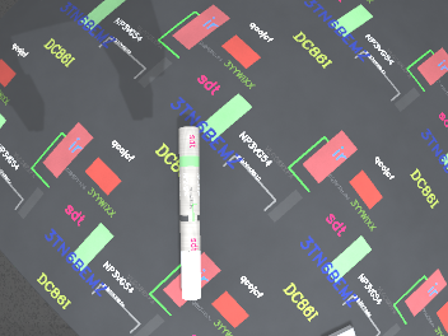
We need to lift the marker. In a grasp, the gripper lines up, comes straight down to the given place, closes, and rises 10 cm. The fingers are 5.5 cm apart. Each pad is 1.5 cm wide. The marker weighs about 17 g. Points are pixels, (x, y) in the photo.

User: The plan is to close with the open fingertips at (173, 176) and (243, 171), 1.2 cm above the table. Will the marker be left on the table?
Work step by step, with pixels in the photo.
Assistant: Way in: clear.
The fingers overlap it by 0.4 cm from their tips.
They meet a corner or a slope.
That's too steep for friction to hold.
Answer: Yes
